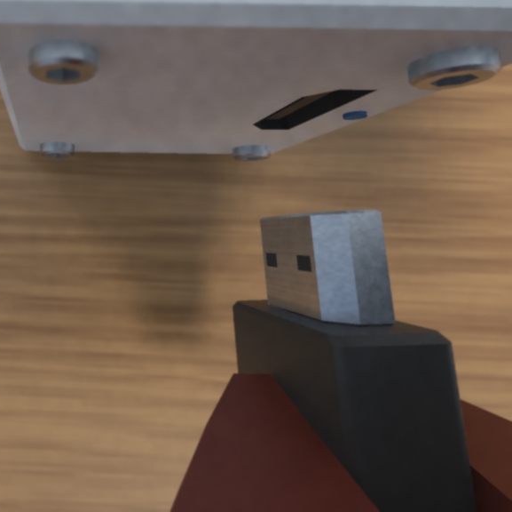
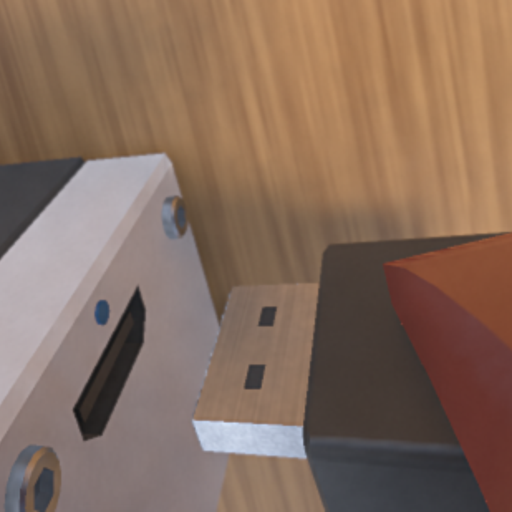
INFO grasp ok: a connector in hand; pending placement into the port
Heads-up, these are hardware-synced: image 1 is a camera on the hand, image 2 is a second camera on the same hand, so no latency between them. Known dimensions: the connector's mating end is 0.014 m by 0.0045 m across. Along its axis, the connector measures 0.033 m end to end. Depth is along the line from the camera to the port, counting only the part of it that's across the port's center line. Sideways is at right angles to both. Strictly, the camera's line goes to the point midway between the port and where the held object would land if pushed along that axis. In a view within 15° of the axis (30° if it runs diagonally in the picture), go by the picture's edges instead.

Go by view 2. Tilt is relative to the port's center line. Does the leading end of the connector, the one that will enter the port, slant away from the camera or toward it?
away
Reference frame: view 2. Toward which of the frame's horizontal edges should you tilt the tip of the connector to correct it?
Toward the top edge
